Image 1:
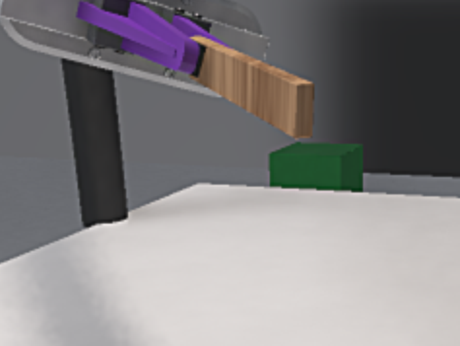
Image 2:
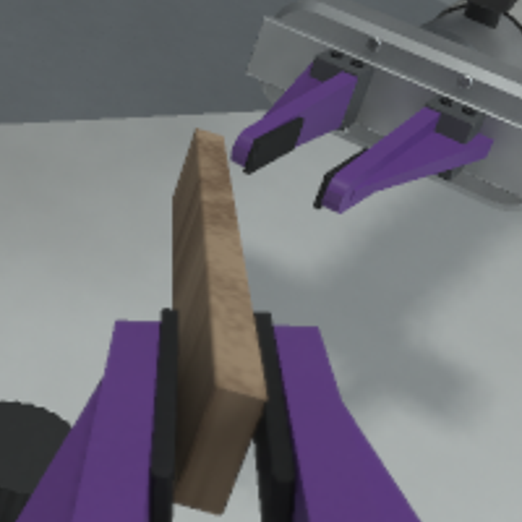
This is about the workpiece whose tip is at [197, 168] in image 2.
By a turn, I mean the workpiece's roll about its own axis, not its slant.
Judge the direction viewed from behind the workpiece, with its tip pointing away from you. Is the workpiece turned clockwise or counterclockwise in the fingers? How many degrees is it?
Clockwise, 16.2°
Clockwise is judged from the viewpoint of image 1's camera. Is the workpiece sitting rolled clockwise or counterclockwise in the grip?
Counterclockwise
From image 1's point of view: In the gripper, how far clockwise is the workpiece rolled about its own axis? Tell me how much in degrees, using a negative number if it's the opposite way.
-16.2
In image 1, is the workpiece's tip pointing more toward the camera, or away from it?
Toward
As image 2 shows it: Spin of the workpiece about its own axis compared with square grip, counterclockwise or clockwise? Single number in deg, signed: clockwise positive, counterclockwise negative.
16.2
